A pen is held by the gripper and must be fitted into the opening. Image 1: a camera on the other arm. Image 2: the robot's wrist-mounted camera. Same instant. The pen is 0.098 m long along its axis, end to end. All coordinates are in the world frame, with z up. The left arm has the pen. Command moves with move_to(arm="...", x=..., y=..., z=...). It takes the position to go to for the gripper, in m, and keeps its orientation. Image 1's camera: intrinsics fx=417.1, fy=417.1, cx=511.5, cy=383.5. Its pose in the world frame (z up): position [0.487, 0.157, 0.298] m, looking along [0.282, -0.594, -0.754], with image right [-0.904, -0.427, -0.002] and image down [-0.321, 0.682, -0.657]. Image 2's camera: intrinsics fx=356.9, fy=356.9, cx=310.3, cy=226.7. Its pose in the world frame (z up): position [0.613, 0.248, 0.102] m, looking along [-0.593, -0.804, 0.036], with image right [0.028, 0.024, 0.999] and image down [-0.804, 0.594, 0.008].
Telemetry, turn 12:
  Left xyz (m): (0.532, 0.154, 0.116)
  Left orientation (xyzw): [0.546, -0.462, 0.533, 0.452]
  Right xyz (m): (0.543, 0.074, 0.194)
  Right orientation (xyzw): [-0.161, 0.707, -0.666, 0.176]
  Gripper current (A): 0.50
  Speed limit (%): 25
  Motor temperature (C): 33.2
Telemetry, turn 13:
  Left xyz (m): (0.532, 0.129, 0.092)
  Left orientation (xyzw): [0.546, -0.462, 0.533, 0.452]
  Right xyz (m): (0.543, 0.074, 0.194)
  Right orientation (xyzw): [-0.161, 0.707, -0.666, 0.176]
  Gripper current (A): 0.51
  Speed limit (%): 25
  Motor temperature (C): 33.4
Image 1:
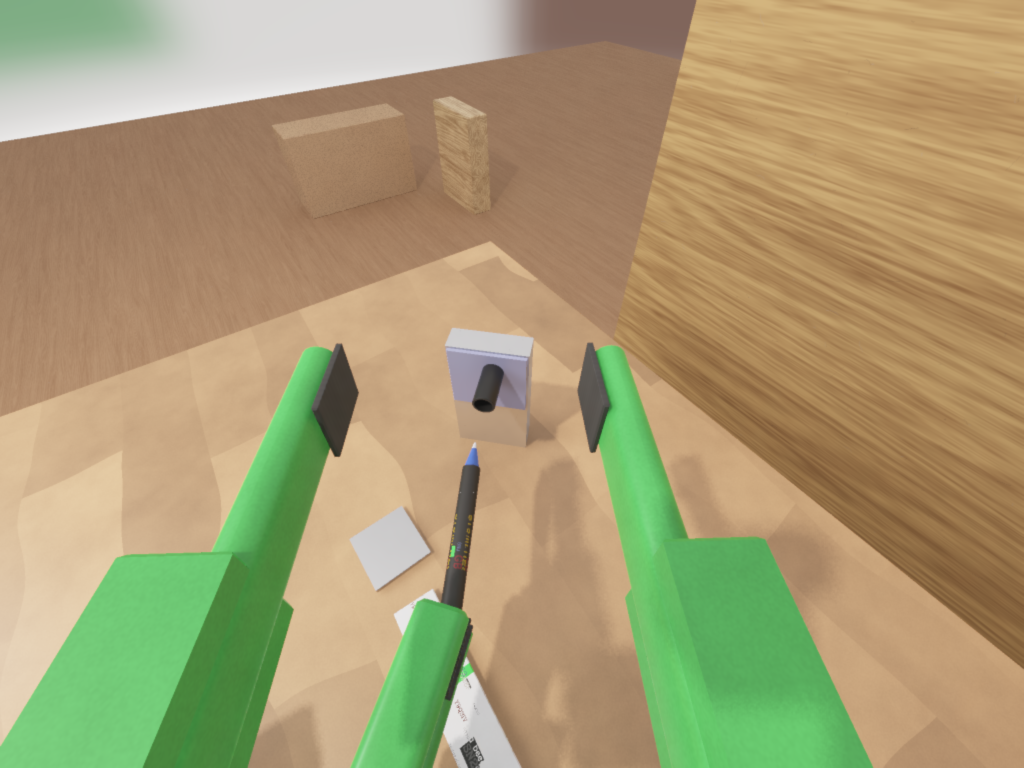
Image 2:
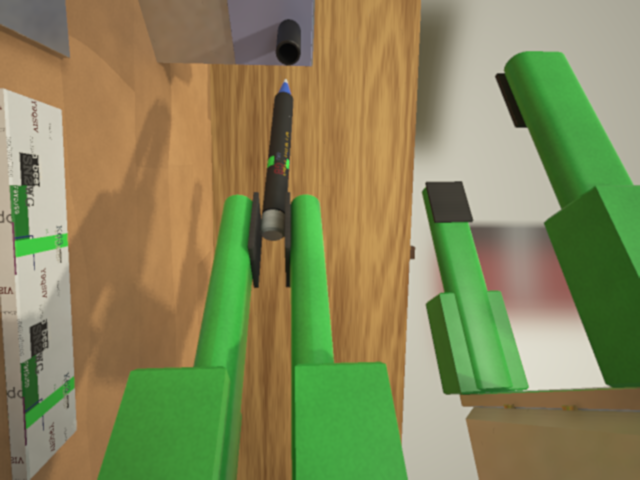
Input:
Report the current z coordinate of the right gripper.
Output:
0.194

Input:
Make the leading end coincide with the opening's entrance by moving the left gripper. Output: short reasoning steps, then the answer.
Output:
Now at (0.532, 0.129, 0.092)
Move by (0.008, -0.025, 0.001)
x: 0.532 + 0.008 = 0.540
y: 0.129 - 0.025 = 0.104
z: 0.092 + 0.001 = 0.093
So: move_to(arm="left", x=0.540, y=0.104, z=0.093)
